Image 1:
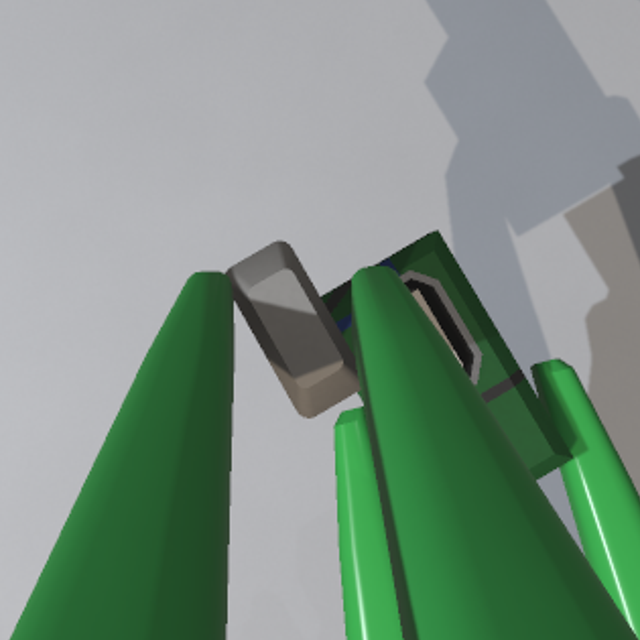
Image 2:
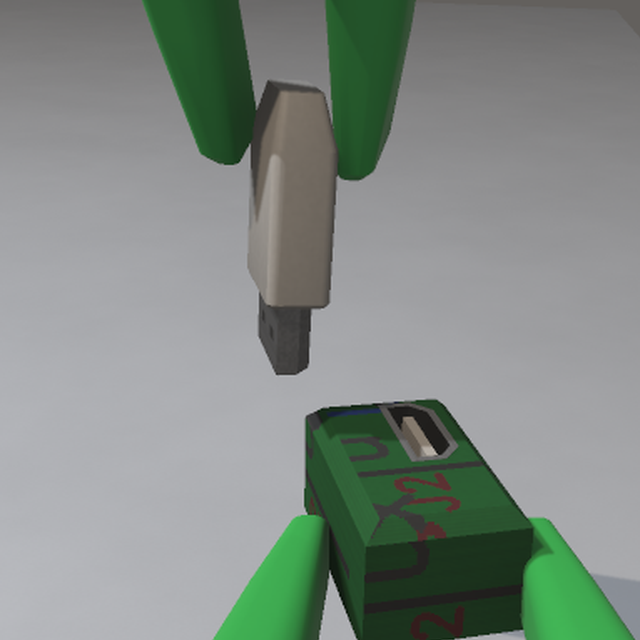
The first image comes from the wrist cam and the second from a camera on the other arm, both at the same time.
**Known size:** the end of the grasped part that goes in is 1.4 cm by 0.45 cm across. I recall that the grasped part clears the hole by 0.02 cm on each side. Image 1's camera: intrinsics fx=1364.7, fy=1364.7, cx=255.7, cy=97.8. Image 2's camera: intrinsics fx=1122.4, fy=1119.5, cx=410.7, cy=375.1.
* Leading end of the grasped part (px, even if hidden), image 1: (290, 330)
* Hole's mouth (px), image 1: (436, 330)
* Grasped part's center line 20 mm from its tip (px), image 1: (292, 328)
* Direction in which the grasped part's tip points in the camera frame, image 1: [0.01, 0.17, 0.98]
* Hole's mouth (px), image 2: (419, 429)
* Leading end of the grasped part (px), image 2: (283, 355)
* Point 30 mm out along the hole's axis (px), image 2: (433, 200)
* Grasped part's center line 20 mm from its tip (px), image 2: (290, 202)
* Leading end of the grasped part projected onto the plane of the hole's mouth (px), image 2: (283, 408)
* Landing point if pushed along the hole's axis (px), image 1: (290, 328)
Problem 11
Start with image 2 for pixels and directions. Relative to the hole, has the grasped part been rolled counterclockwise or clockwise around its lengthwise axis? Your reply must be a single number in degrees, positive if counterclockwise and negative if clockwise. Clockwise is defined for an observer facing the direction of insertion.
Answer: 0
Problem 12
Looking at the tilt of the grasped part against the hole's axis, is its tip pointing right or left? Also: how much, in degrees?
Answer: 2° left
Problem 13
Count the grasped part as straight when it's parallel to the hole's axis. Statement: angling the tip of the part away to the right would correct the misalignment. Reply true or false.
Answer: true
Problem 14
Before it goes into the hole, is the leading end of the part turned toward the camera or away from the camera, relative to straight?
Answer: toward
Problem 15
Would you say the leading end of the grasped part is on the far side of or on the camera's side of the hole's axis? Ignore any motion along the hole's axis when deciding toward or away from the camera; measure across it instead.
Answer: Far side
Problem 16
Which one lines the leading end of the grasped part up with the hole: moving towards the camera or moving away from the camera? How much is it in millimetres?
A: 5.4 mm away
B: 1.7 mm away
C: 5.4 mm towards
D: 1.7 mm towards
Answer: C
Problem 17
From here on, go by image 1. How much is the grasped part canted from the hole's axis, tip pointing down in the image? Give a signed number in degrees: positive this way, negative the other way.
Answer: +2
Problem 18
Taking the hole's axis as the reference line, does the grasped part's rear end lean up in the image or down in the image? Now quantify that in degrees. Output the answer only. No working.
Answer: 2° up
